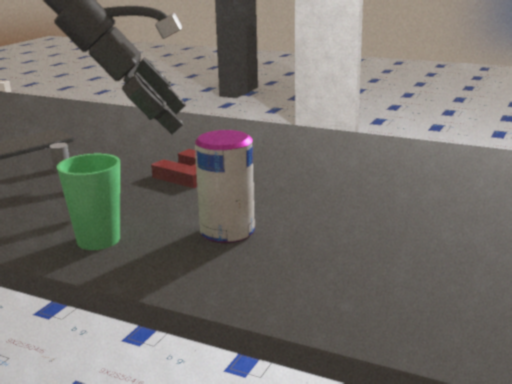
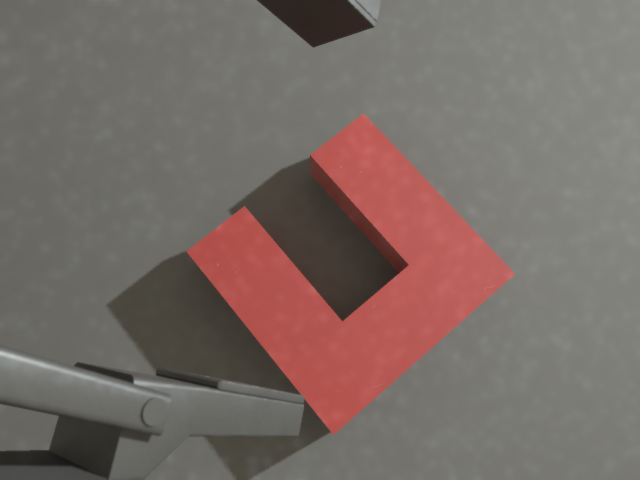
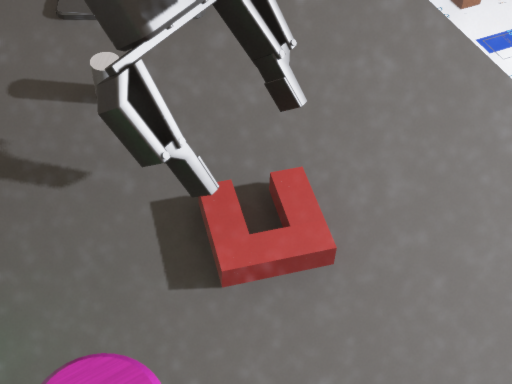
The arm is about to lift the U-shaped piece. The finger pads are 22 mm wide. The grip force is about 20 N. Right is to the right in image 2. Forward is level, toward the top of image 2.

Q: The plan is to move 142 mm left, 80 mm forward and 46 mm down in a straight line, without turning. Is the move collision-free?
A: Yes
